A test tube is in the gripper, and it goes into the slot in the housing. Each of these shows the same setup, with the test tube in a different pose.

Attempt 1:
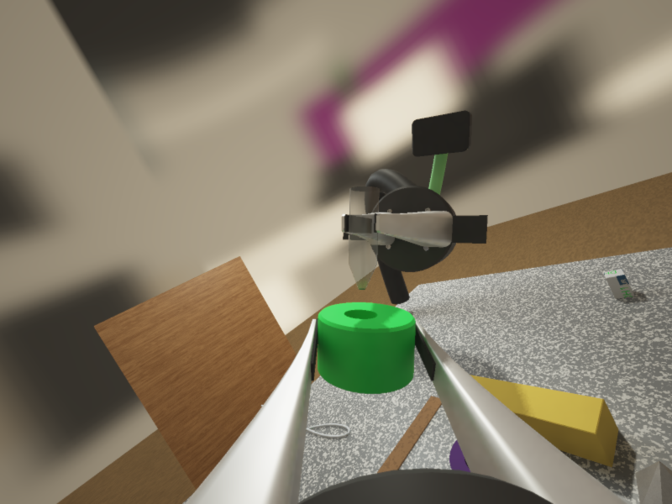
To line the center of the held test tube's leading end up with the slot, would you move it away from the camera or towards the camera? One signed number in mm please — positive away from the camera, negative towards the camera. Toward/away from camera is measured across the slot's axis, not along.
0.3
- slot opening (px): (360, 314)
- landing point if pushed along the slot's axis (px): (361, 314)

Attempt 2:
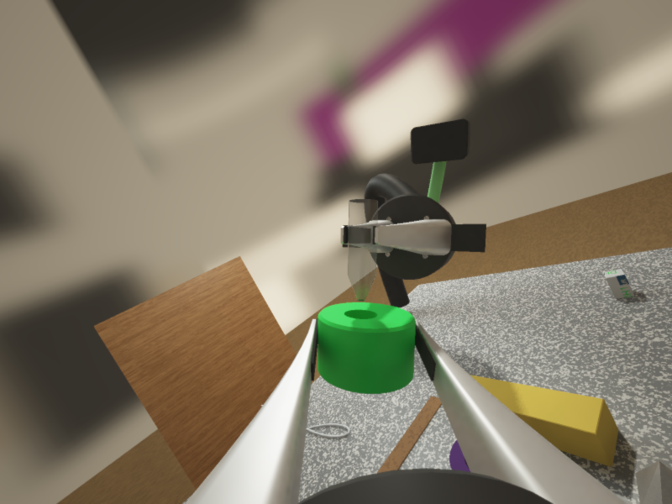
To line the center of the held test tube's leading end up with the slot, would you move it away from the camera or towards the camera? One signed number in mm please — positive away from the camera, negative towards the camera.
0.0
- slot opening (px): (360, 314)
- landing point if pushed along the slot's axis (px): (360, 314)

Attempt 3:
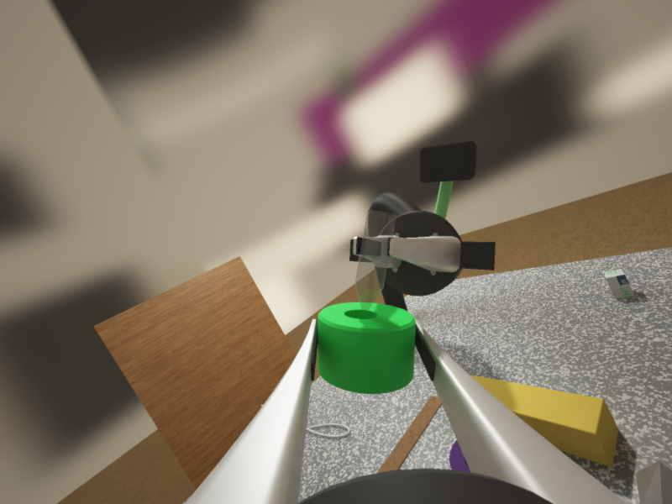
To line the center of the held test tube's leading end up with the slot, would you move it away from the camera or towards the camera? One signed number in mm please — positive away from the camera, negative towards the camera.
-1.9
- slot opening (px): (360, 314)
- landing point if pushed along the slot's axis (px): (364, 313)

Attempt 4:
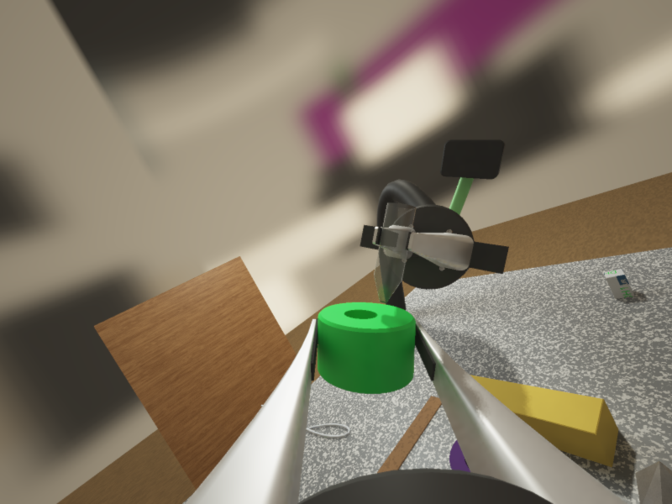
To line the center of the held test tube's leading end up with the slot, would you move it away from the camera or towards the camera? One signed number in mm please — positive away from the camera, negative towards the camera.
-4.2
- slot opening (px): (360, 314)
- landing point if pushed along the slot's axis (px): (382, 313)

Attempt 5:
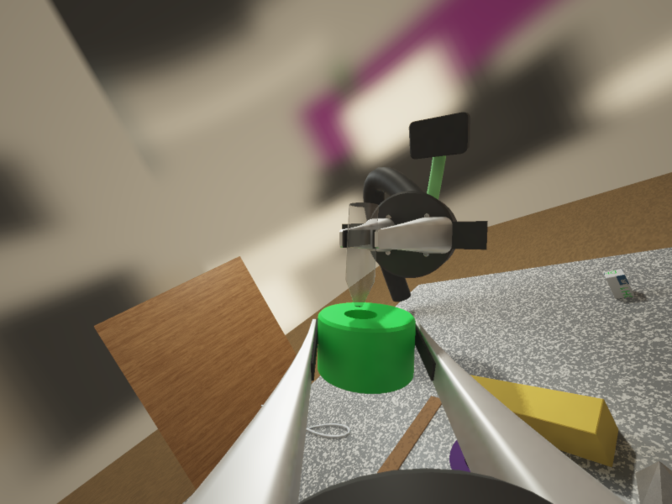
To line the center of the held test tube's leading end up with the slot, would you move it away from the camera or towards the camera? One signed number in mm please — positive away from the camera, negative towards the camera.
4.5
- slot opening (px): (360, 314)
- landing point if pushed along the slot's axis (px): (358, 316)

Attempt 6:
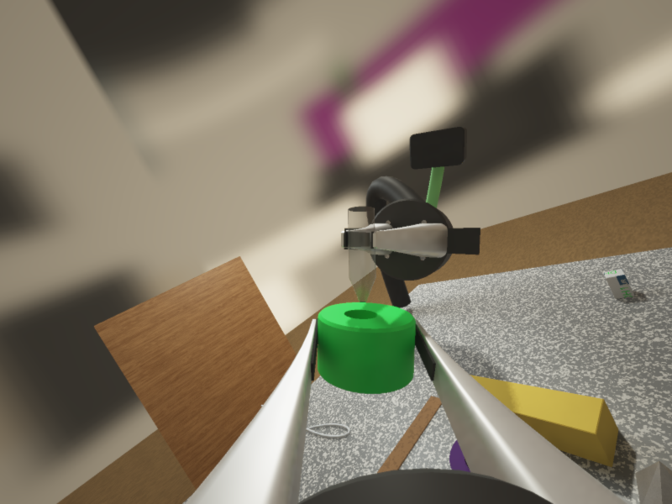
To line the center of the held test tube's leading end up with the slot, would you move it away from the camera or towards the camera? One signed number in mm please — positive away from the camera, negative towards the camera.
-8.0
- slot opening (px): (360, 314)
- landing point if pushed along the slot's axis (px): (362, 310)

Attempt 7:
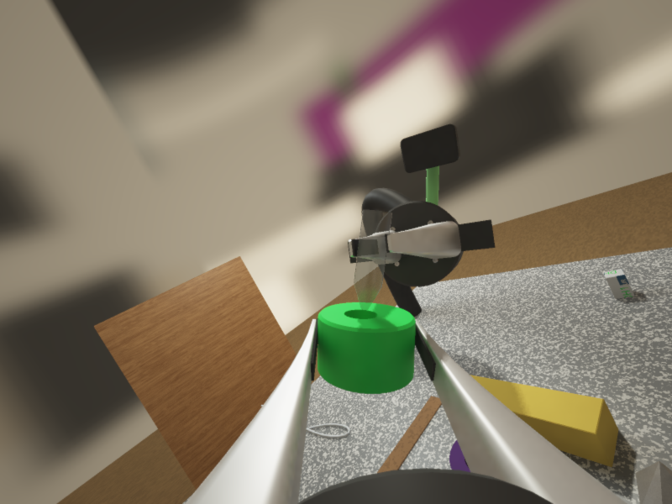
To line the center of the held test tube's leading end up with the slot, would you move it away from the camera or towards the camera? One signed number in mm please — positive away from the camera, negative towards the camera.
-1.6
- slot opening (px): (360, 314)
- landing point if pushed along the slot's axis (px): (364, 313)

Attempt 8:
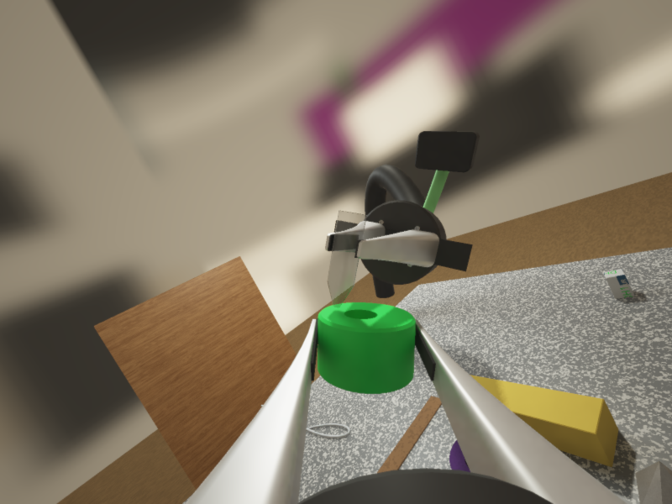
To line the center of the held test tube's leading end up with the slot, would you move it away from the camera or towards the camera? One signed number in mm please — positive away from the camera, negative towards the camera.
-6.2
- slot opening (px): (360, 314)
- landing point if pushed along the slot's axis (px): (336, 310)
